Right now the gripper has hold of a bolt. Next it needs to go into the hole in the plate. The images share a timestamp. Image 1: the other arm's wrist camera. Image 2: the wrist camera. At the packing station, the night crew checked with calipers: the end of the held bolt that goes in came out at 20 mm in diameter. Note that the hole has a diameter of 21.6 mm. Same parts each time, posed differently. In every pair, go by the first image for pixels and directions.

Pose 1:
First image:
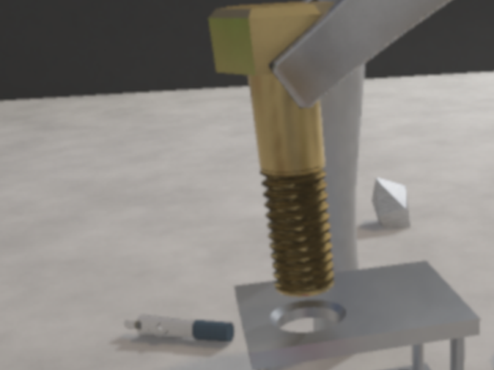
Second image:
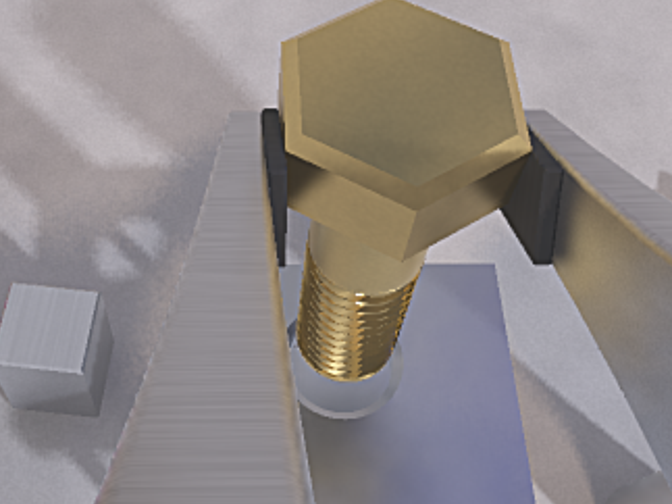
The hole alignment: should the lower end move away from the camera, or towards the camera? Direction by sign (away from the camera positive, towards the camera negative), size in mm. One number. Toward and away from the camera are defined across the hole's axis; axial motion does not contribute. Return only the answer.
0

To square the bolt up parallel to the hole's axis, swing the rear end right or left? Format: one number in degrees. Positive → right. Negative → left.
0

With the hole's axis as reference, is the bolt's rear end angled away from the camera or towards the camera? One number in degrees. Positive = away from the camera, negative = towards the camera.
0
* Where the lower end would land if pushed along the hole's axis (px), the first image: [307, 315]

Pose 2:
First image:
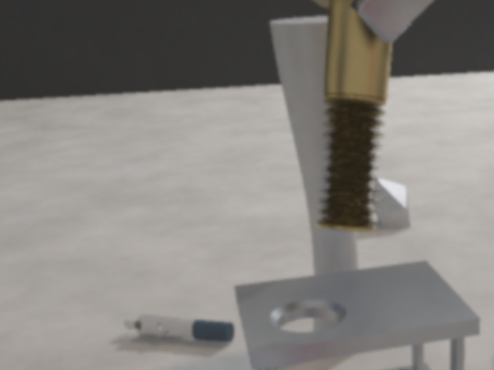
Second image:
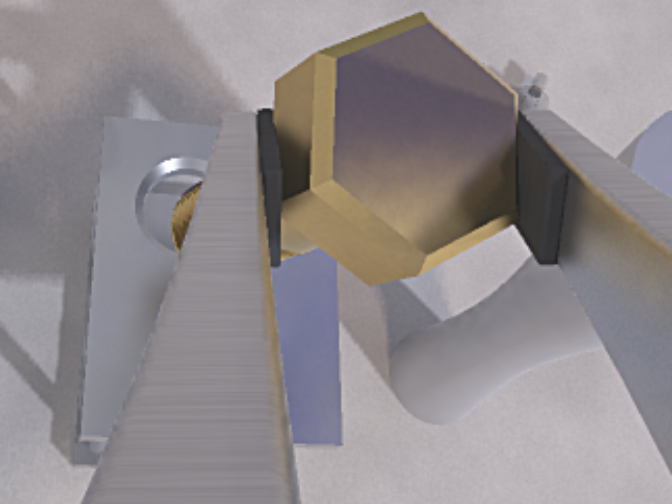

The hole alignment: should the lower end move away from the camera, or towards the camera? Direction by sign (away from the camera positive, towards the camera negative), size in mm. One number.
-4

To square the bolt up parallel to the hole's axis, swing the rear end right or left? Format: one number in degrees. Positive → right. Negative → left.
-8

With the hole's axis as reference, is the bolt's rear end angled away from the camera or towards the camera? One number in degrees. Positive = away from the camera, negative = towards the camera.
13
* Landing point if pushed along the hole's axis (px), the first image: [351, 306]

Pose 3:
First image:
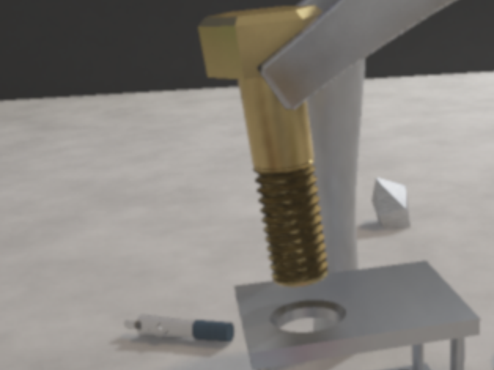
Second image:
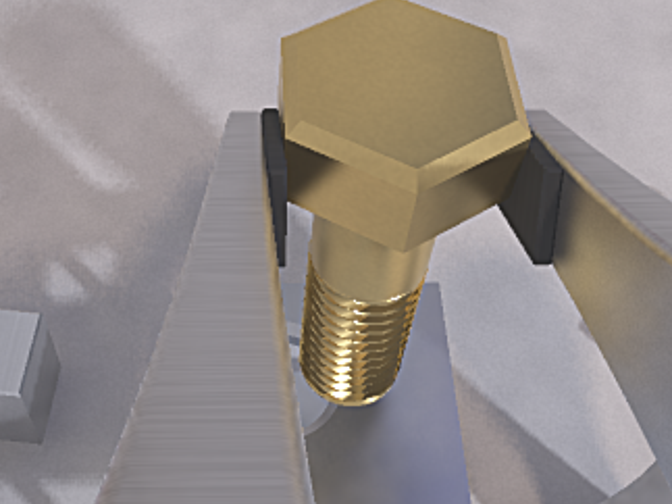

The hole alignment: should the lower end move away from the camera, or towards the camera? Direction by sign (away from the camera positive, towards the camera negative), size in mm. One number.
-13

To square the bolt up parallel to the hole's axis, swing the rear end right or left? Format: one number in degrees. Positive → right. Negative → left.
3

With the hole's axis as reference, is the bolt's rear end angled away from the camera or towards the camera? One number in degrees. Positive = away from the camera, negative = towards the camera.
0
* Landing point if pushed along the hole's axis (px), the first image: [303, 300]

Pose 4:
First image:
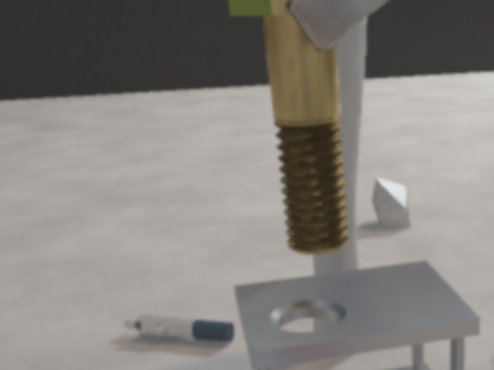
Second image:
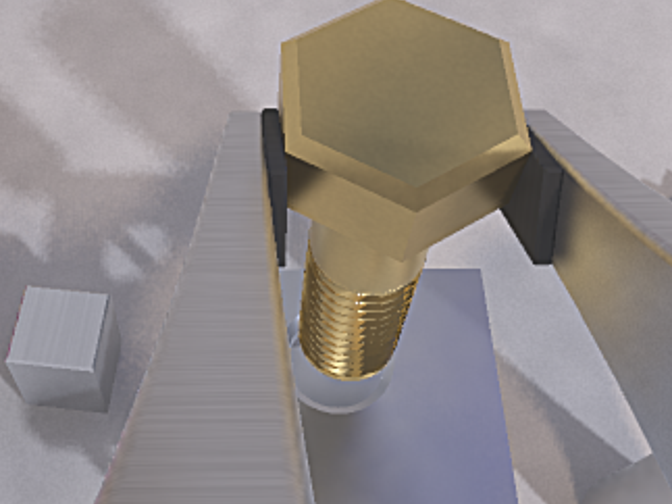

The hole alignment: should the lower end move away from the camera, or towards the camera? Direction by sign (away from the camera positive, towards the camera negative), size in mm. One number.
-1

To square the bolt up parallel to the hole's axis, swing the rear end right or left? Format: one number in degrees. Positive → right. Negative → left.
0

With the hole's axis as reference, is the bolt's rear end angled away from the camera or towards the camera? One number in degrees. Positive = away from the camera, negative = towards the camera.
0
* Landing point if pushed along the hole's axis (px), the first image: [324, 313]
